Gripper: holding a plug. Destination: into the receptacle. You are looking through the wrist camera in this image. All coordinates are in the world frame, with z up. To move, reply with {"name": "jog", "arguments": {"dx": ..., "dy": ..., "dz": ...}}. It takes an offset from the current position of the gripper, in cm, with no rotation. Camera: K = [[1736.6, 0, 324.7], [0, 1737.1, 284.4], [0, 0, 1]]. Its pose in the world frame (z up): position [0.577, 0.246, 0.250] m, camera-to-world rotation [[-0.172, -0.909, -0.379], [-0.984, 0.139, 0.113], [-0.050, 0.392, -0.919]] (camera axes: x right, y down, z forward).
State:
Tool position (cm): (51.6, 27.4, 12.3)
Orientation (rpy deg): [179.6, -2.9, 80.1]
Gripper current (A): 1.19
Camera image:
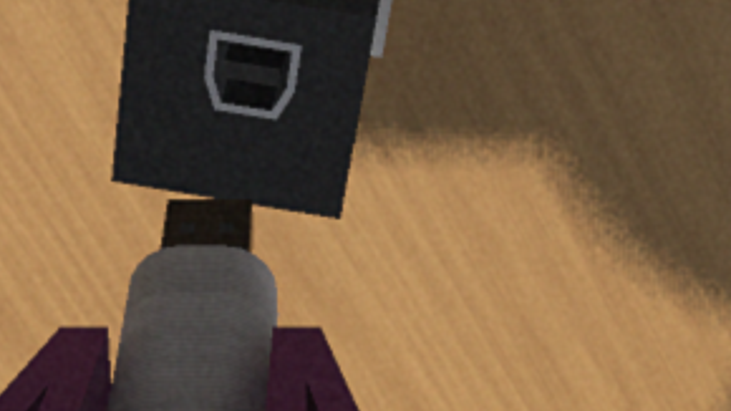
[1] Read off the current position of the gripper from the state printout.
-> (51.6, 27.4, 12.3)
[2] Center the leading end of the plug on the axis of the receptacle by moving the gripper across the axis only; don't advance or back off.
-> {"name": "jog", "arguments": {"dx": 0.0, "dy": 0.0, "dz": 0.0}}
